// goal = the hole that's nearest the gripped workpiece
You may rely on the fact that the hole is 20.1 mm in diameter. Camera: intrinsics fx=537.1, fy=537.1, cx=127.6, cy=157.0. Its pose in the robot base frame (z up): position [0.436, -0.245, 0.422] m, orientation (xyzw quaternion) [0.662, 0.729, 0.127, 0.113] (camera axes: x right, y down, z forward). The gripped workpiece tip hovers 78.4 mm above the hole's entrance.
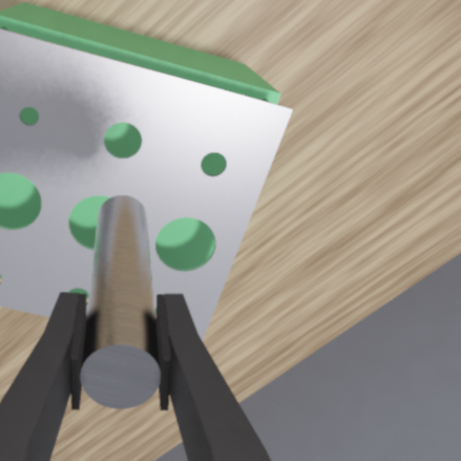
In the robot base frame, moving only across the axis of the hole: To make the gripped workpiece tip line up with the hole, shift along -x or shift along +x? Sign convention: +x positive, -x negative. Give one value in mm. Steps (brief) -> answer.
Move right ≈ -0.2 mm, along [-0.08, 1.00, 0.00]
Move farther from the camera ≈ -6.1 mm, along [1.00, 0.08, 0.00]
x: -0.2 × -0.08 + -6.1 × 1.0 = -6.1 mm
Answer: -6.1
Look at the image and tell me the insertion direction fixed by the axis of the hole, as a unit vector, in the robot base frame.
[0.00, 0.00, -1.00]
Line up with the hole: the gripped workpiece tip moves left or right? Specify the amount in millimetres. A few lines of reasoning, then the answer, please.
Leading end at (122, 217), hole at (123, 140)
Gap along the axis ≈ 78.4 mm
Pushed straight in, it lands at (123, 151)
Its miss has a component of 0.4 px right
Scale that way ≈ 1.91 px/mm
Offset = 0.4 / 1.91 = 0.2 mm
Answer: 0.2 mm left
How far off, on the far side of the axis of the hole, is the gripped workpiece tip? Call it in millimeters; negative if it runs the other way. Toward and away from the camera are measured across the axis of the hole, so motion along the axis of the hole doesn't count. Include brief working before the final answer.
Leading end at (122, 217), hole at (123, 140)
Gap along the axis ≈ 78.4 mm
Pushed straight in, it lands at (123, 151)
Its miss has a component of 11.0 px farther from the camera
Scale that way ≈ 1.81 px/mm
Offset = 11.0 / 1.81 = 6.1 mm
Answer: 6.1
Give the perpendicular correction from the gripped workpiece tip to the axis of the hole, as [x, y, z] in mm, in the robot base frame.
[-6.1, -0.7, 0.0]
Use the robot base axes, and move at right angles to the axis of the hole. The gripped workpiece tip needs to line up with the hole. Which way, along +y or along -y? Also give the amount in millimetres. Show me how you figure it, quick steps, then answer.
Move right ≈ -0.2 mm, along [-0.08, 1.00, 0.00]
Move farther from the camera ≈ -6.1 mm, along [1.00, 0.08, 0.00]
y: -0.2 × 1.0 + -6.1 × 0.08 = -0.7 mm
Answer: 0.7 mm -y
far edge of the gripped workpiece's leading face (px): (121, 239)
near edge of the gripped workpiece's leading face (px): (122, 195)
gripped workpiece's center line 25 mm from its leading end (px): (121, 249)
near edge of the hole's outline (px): (123, 122)
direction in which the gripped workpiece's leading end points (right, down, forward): [-0.01, -0.34, 0.94]
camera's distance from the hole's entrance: 28.1 cm
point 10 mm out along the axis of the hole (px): (122, 146)
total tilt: 0°
